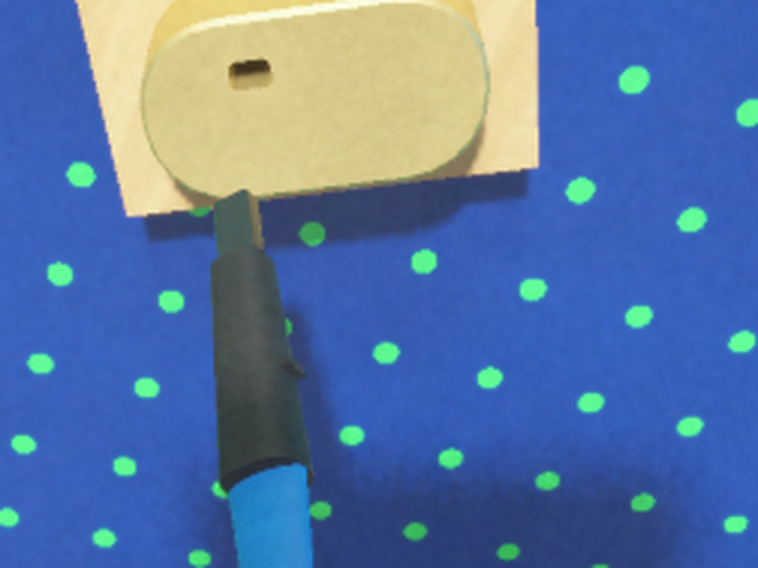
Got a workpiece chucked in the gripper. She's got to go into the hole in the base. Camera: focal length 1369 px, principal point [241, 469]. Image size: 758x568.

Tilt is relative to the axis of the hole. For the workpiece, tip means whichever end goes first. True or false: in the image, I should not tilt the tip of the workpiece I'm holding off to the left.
True
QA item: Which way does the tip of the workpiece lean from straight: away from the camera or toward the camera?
The tip leans 18° toward the camera.
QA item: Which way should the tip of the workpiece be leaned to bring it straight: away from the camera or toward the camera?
The tip should be leaned 18° away from the camera.
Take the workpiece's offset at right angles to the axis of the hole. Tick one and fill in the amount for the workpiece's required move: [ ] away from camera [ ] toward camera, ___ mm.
Toward camera, 3.0 mm
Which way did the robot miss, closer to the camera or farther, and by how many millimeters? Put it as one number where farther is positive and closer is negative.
+3.0 mm
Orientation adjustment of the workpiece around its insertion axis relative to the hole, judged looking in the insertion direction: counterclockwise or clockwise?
clockwise
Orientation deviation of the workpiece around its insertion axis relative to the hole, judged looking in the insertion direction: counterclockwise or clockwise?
counterclockwise
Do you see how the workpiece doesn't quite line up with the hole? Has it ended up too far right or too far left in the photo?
It's ended up too far left.
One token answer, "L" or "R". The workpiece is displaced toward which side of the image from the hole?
L
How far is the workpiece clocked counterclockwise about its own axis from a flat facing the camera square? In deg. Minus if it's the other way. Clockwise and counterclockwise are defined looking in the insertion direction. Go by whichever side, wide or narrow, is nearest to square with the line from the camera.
+28
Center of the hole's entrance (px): [250, 74]
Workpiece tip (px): [235, 202]
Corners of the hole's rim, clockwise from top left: [226, 63], [269, 57], [273, 86], [231, 91]
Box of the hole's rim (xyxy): [226, 57, 273, 91]
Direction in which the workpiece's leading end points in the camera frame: [-0.09, -0.85, 0.51]
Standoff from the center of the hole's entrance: 24.3 mm
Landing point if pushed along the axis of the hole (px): [242, 99]
